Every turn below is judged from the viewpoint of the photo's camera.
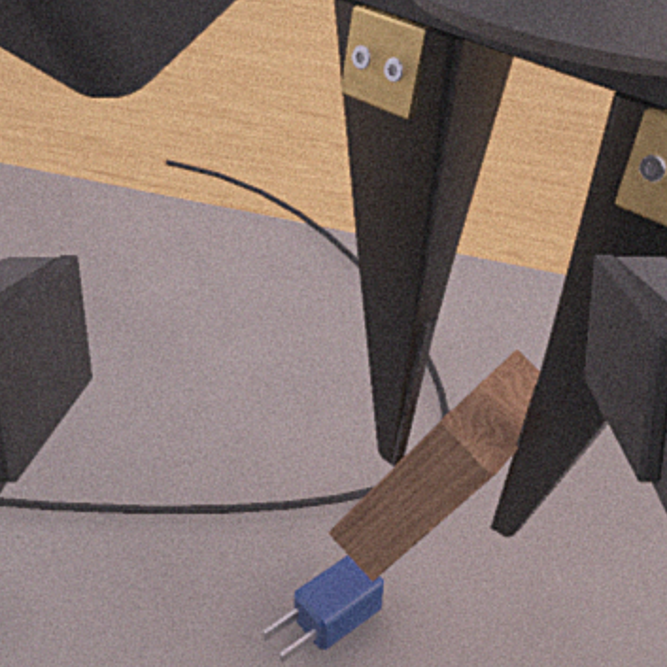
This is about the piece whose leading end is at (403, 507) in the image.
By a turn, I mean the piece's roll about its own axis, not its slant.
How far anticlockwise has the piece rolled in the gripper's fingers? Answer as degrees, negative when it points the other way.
-24.8

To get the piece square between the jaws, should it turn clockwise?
no
